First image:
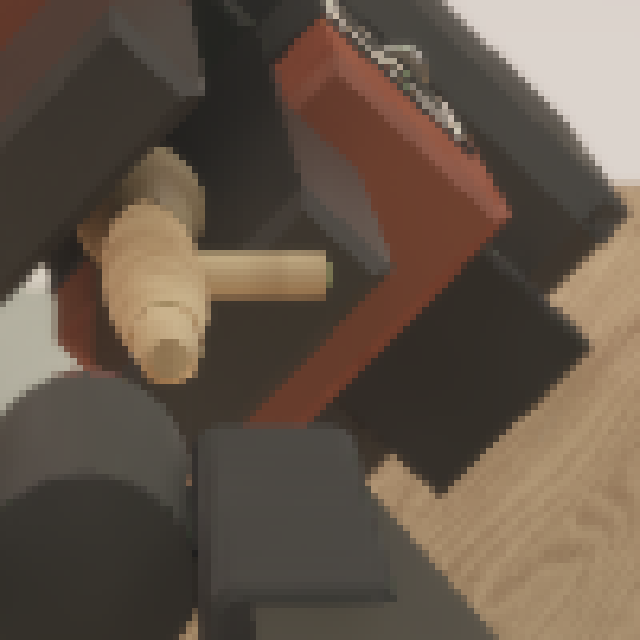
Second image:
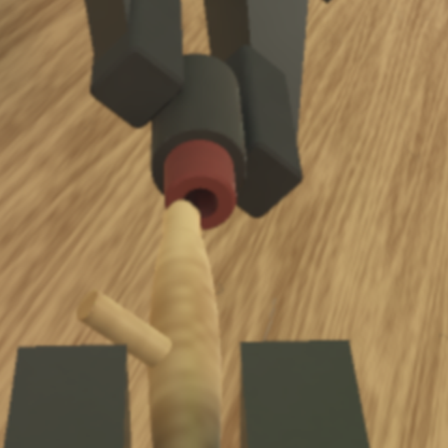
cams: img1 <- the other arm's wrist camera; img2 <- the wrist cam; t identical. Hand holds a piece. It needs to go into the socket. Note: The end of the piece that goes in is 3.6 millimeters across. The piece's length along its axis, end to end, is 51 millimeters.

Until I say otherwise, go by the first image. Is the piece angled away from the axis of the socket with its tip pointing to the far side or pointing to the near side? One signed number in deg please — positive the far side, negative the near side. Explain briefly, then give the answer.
Tip at (169,358)
50 mm back along its center line: (135,191)
If it were straight, that would be at (152,170)
The difference has a component of 20.0 px to the far side
At about 13.85 px/mm, that's 20.0 / 13.85 = 1.4 mm
Its back end leans asin(1.4 / 50) = 2° that way, so its tip points to the near side
So: -2
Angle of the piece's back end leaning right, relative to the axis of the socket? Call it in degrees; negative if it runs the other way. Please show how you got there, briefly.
Tip at (169,358)
50 mm back along its center line: (135,191)
If it were straight, that would be at (152,170)
The difference has a component of 18.4 px left
At about 14.17 px/mm, that's 18.4 / 14.17 = 1.3 mm
Its back end leans asin(1.3 / 50) = 1° that way, so its tip points right
So: -1
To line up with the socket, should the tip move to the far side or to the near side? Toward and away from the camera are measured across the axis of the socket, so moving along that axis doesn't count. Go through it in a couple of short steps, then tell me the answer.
The first image: tip at (169,358), socket at (85,434)
The second image: tip at (181,210), socket at (200,203)
Let g be the gap along the axis, d the offset away from the first image's camera, and s the offset to the right in the first image
s ≈ 4.8 mm
In the first image it looks 4.2 mm out along the axis: 0.29 g - 0.96 d + 0.04 s = 4.2
In the second image it looks 0.6 mm out along the axis: 0.57 g + 0.56 d - 0.6 s = 0.6
Solving: g = 7.9 mm, d = -1.8 mm
So: far side
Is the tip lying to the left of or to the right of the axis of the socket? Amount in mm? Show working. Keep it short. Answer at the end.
Tip at (169,358), socket at (85,434)
Gap along the axis ≈ 7.9 mm
Pushed straight in, it lands at (173,397)
Its miss has a component of 89.3 px right
Scale that way ≈ 18.55 px/mm
Offset = 89.3 / 18.55 = 4.8 mm
So: right, 4.8 mm
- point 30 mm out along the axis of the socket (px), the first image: (85,297)
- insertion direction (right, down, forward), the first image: [0.00, 0.26, -0.96]
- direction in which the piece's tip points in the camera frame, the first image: [0.02, 0.23, -0.97]
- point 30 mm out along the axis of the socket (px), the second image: (209,403)
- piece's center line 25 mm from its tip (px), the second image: (185,394)
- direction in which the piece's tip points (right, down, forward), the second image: [0.00, -0.47, 0.88]
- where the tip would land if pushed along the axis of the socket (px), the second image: (180,166)
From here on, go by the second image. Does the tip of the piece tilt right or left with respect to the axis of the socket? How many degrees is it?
0°
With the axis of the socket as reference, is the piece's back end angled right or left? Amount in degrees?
0°
